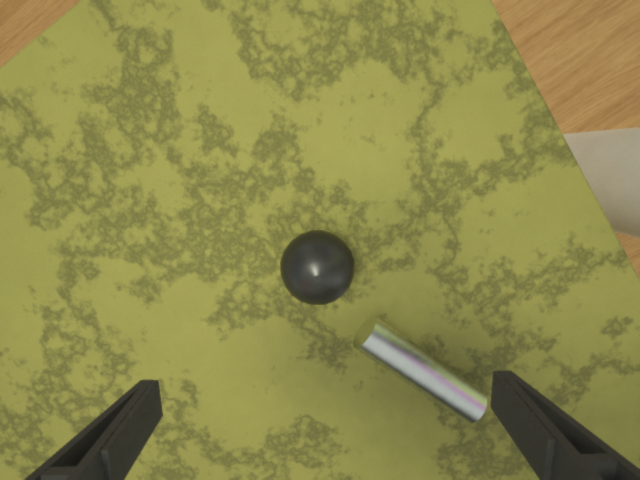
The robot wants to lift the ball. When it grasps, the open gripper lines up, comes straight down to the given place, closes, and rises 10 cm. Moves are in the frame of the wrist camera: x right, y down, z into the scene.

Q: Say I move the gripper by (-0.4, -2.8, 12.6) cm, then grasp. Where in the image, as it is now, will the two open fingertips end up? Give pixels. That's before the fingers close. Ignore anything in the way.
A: (243, 262) and (389, 258)

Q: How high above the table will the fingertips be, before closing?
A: 2.2 cm

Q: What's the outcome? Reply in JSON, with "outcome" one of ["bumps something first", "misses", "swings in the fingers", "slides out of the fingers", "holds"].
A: {"outcome": "holds"}

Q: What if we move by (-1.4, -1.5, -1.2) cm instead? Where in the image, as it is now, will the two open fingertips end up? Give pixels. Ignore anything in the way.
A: (78, 352) and (454, 342)

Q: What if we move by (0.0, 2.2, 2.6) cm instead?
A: (193, 432) and (456, 425)

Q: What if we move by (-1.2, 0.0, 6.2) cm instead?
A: (194, 337) and (398, 331)

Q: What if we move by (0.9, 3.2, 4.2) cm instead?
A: (233, 437) and (465, 432)
